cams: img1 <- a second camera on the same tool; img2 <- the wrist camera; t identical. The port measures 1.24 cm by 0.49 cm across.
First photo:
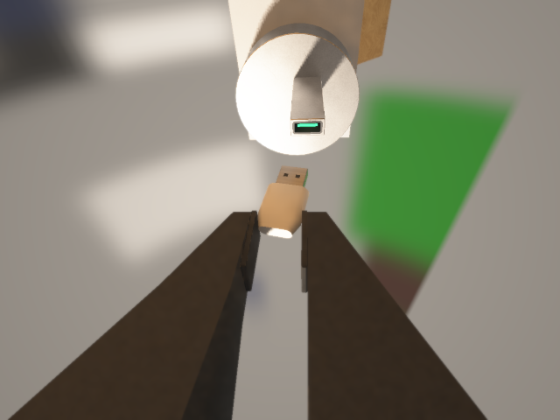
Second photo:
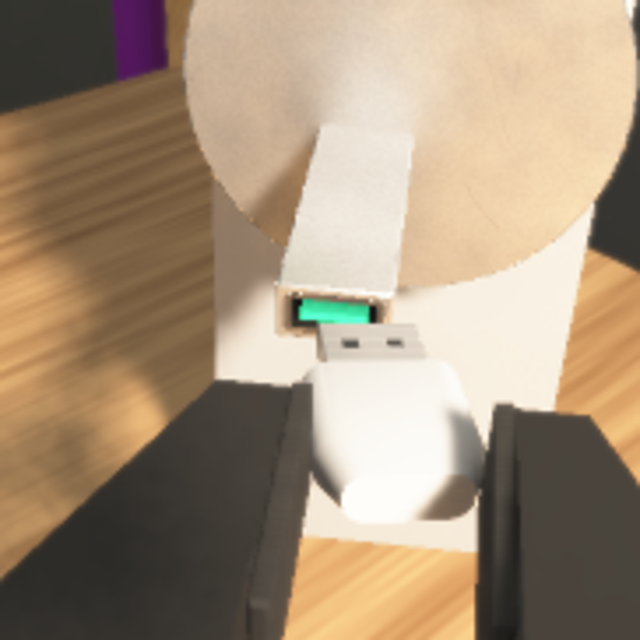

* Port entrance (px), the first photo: (307, 127)
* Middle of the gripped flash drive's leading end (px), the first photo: (294, 170)
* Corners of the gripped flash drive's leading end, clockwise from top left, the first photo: (281, 165), (307, 168), (308, 175), (282, 172)
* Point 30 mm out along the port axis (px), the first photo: (307, 164)
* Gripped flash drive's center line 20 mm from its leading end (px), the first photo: (284, 204)
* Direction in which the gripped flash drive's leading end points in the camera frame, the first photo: [0.25, -0.78, 0.58]
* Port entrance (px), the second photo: (333, 316)
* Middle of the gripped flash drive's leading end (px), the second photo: (365, 338)
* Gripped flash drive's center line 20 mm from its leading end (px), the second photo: (389, 423)
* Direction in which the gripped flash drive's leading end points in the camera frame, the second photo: [-0.15, -0.49, 0.86]
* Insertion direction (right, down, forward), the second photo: [0.06, -0.60, 0.80]
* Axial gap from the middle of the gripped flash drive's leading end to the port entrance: 20 mm
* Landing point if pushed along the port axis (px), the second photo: (378, 256)
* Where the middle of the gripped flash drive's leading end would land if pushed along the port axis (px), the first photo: (296, 146)
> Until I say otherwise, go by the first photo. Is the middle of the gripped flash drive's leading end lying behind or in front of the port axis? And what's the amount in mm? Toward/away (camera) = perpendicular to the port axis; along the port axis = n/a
11 mm behind
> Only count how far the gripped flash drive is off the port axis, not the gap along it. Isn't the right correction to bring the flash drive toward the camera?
Yes
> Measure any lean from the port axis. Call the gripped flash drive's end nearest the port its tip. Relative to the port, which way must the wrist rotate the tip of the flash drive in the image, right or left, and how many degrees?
Left, 11 degrees
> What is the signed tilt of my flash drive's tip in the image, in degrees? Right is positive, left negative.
11°
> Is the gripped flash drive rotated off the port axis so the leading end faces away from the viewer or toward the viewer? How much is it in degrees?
9° toward
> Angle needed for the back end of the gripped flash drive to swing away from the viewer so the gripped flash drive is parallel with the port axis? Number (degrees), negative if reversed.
-9
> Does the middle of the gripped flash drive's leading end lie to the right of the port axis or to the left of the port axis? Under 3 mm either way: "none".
Left
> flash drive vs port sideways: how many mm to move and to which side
5 mm, right
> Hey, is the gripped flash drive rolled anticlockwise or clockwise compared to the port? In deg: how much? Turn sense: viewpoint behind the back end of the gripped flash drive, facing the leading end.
0°
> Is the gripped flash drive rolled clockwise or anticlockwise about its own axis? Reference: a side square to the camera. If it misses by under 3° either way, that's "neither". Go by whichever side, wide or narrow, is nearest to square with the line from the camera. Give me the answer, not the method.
Anticlockwise
